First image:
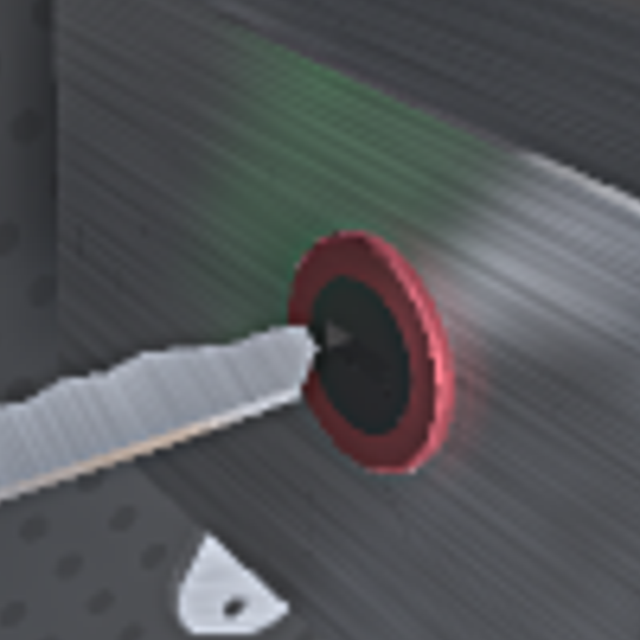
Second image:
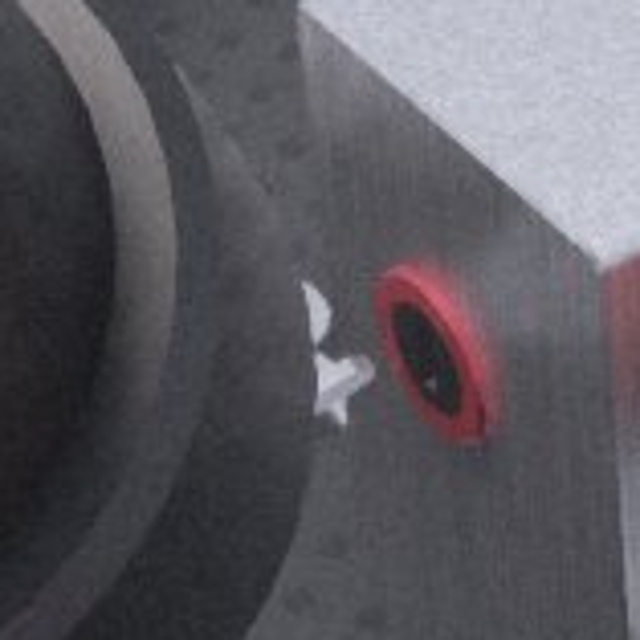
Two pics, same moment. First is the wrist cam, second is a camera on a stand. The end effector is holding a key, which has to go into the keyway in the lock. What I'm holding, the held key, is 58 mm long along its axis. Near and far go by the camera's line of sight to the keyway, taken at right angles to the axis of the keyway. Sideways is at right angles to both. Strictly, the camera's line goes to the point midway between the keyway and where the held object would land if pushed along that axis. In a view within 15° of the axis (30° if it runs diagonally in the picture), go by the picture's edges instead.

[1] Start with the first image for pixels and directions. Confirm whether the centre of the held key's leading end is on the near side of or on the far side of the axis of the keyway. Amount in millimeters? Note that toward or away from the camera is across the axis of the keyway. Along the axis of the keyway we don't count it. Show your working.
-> The first image: leading end at (306, 342), keyway at (358, 356)
The second image: leading end at (369, 366), keyway at (427, 359)
Let g be the gap along the axis, d the offset away from the first image's camera, and s the offset downward in the first image
s ≈ -2.5 mm
In the first image it looks 3.6 mm out along the axis: 0.83 g + 0.56 d + 0.01 s = 3.6
In the second image it looks -2.1 mm across the axis (down is positive): 0.99 d + 0.16 s = -2.1
Solving: g = 5.5 mm, d = -1.7 mm
=> Near side, 1.7 mm

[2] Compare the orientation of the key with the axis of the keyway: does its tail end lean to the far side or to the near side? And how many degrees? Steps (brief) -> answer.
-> If it were straight, the key would be seen about 57° from end-on
It's seen about 62° from end-on
Its tail end leans 62 - 57 = 5° to the far side, so its leading end points to the near side
=> Far side, 5°

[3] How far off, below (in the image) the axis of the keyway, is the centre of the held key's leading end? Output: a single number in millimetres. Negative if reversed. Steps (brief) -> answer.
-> Leading end at (306, 342), keyway at (358, 356)
Gap along the axis ≈ 5.5 mm
Pushed straight in, it lands at (360, 324)
Its miss has a component of 29.8 px toward the top of the picture
Scale that way ≈ 12.0 px/mm
Offset = 29.8 / 12.0 = 2.5 mm
=> -2.5

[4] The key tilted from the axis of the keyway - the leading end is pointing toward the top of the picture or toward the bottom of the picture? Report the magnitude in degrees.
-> Up, 1°

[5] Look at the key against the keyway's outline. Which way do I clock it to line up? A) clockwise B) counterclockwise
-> B

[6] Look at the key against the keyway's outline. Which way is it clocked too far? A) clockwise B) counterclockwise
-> A
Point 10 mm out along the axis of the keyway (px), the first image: (260, 391)
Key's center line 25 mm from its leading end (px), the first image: (24, 438)
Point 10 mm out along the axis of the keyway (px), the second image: (350, 398)
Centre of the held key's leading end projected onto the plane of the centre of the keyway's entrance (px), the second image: (412, 345)
